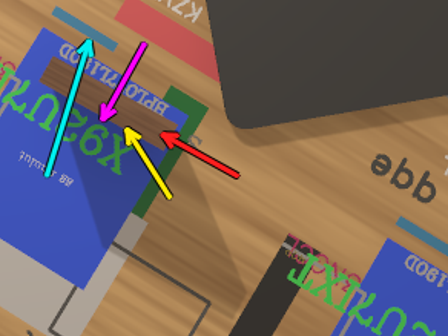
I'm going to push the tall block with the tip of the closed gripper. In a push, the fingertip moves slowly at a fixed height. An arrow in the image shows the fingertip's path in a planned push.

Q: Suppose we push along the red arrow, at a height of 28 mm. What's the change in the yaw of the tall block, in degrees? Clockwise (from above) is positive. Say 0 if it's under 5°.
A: 0

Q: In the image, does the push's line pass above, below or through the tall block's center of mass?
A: Through it

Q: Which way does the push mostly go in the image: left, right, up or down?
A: left

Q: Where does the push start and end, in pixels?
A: From (237, 175) to (163, 134)
